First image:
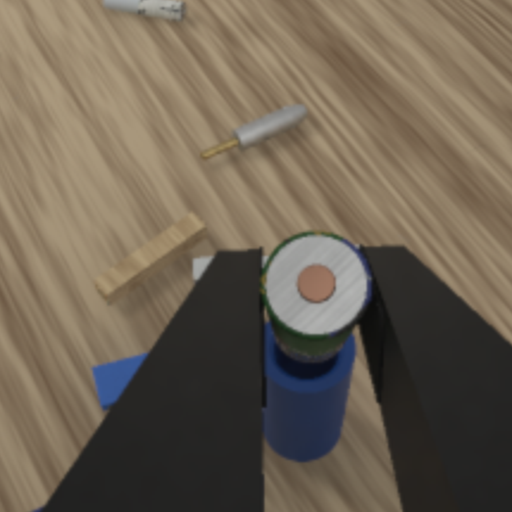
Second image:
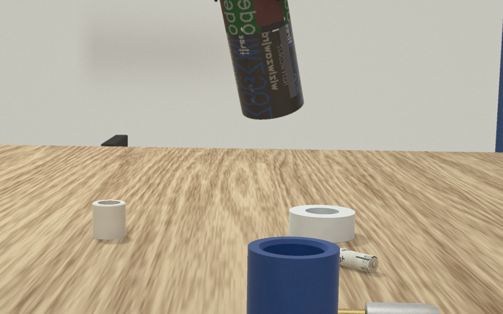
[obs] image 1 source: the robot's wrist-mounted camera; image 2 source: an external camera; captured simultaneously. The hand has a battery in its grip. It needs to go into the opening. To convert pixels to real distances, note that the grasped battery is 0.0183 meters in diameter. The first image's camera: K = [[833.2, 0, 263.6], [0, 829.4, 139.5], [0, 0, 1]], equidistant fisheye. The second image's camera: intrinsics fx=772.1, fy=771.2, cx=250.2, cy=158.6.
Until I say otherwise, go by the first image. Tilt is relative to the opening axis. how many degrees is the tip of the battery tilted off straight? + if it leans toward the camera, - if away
-20.6°
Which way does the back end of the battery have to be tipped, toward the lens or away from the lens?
Away from the lens
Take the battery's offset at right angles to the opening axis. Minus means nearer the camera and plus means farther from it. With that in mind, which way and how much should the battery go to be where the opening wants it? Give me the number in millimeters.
+14.7 mm
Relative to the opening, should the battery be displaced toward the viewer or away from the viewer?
Away from the viewer
